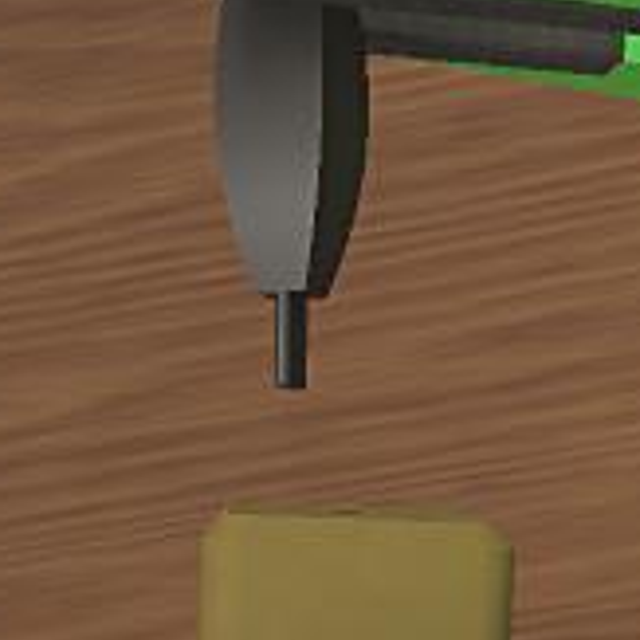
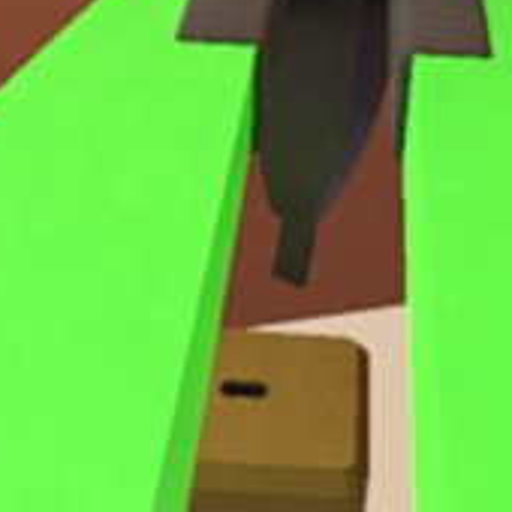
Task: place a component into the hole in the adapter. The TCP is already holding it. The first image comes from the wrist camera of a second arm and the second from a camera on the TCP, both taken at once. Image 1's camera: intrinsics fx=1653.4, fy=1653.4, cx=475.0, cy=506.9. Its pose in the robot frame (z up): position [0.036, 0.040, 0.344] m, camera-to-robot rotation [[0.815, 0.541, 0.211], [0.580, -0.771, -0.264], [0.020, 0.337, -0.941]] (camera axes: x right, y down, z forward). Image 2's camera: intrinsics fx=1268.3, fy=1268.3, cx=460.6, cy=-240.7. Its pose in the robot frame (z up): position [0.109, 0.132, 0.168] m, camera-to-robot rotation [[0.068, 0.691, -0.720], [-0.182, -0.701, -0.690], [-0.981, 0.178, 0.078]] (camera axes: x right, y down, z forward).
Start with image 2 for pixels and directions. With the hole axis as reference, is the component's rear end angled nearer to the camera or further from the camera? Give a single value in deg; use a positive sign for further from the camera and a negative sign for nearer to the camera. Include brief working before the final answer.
If it were straight, the component would be seen about 55° from end-on
It's seen about 57° from end-on
Its rear end leans 57 - 55 = 2° further from the camera, so its tip points nearer to the camera
Answer: 2
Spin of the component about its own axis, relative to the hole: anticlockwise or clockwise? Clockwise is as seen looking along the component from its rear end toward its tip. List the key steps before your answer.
Across its tip, its midline runs from (272, 271) to (306, 286)
Matched to the hole, that would run from (269, 276) to (308, 281)
So it's rolled about 26° clockwise
Answer: Clockwise
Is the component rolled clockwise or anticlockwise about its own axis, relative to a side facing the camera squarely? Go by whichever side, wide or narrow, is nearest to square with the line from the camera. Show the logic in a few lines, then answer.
Across its tip, its midline runs from (272, 271) to (306, 286)
Square to the camera, that would run from (269, 275) to (308, 281)
So it's rolled about 23° clockwise
Answer: Clockwise
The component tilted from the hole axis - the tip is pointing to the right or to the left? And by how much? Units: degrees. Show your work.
Tip at (289, 278)
20 mm back along its center line: (319, 109)
If it were straight, that would be at (307, 110)
The difference has a component of 11.7 px to the right
At about 9.52 px/mm, that's 11.7 / 9.52 = 1.2 mm
Its rear end leans asin(1.2 / 20) = 3° that way, so its tip points to the left
Answer: 3 degrees left
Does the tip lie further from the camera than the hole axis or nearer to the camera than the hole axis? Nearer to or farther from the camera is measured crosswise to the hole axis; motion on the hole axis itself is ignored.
Further
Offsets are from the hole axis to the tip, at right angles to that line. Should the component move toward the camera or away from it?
toward
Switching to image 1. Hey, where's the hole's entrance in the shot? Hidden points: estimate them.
(343, 510)
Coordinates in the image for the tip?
(290, 388)
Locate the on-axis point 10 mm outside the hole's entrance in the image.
(348, 392)
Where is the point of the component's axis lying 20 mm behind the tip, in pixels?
(292, 156)
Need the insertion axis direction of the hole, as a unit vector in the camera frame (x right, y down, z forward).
[-0.04, 1.00, 0.03]
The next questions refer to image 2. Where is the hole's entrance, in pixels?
(244, 389)
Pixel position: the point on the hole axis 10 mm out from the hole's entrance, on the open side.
(252, 306)
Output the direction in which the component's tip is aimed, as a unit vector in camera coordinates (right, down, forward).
[-0.18, 0.97, 0.17]
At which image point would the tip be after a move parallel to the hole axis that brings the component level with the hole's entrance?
(280, 360)
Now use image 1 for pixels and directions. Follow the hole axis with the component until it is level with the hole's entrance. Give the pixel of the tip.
(285, 507)
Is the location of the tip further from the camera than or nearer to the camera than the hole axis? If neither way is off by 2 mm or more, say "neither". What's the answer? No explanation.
Further
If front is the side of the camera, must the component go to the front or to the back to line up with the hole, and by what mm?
To the front, 3.3 mm.
